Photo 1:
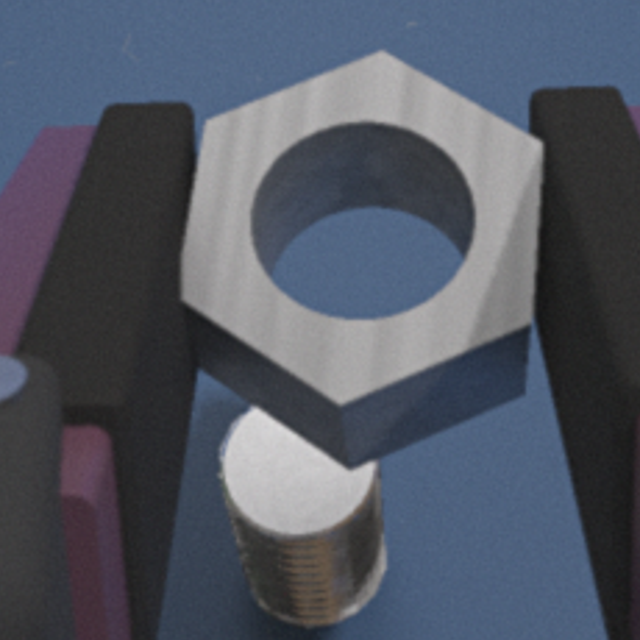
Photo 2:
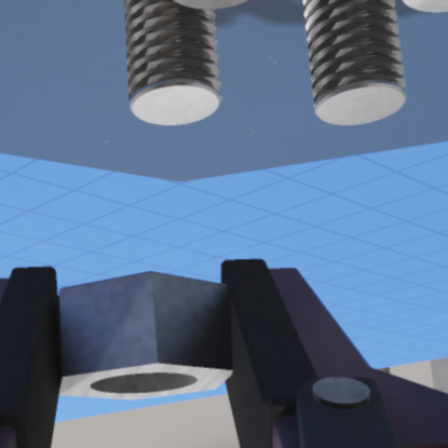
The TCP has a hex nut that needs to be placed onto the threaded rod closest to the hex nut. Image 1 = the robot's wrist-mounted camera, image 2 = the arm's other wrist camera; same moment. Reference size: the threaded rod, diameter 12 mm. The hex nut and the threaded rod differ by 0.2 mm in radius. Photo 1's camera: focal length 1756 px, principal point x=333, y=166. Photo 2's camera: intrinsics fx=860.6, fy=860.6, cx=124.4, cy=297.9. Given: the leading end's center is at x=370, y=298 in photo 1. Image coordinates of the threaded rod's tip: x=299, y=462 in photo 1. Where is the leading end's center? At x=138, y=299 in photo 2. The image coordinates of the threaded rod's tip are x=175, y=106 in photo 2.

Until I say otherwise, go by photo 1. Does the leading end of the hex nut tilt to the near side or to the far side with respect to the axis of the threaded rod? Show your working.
Leading end at x=370, y=298
10 mm back along its center line: x=362, y=219
If it were straight, that would be at x=365, y=212
The difference has a component of 6.4 px to the near side
At about 15.5 px/mm, that's 6.4 / 15.5 = 0.4 mm
Its tail end leans asin(0.4 / 10) = 2° that way, so its leading end points to the far side
Final answer: Far side
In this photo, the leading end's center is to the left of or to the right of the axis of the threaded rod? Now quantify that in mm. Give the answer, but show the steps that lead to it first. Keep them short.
Leading end at x=370, y=298, threaded rod at x=299, y=462
Gap along the axis ≈ 24.8 mm
Pushed straight on, it lands at x=379, y=462
Its miss has a component of 80.5 px right
Scale that way ≈ 13.86 px/mm
Offset = 80.5 / 13.86 = 5.8 mm
Final answer: 5.8 mm right
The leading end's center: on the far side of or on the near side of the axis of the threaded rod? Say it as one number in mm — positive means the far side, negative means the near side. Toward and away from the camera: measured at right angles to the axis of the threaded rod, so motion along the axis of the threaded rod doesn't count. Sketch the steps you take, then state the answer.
Photo 1: leading end at x=370, y=298, threaded rod at x=299, y=462
Photo 2: leading end at x=138, y=299, threaded rod at x=175, y=106
Let g be the gap along the axis, d the offset away from photo 1's camera, and s the offset to the right in photo 1
s ≈ 5.8 mm
In photo 1 it looks 8.9 mm out along the axis: 0.4 g + 0.92 d - 0.05 s = 8.9
In photo 2 it looks 22.0 mm out along the axis: 0.9 g + 0.44 d + 0.01 s = 22.0
Solving: g = 24.8 mm, d = -0.8 mm
Final answer: -0.8
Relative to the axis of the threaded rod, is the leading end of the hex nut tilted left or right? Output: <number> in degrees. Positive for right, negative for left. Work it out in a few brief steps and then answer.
Leading end at x=370, y=298
10 mm back along its center line: x=362, y=219
If it were straight, that would be at x=365, y=212
The difference has a component of 3.3 px left
At about 18.07 px/mm, that's 3.3 / 18.07 = 0.2 mm
Its tail end leans asin(0.2 / 10) = 1° that way, so its leading end points right
Final answer: +1
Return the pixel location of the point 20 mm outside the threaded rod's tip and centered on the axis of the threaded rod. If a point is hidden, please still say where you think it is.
x=279, y=335
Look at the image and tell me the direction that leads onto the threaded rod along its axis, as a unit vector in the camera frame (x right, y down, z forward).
[0.05, 0.54, 0.84]
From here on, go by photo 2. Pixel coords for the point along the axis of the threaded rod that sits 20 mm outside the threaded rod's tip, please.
x=184, y=258
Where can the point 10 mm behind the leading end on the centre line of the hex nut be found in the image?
x=143, y=381
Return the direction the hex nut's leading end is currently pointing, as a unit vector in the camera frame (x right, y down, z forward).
[-0.06, -0.96, 0.28]
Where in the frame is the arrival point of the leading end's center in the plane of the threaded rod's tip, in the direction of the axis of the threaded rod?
x=129, y=107
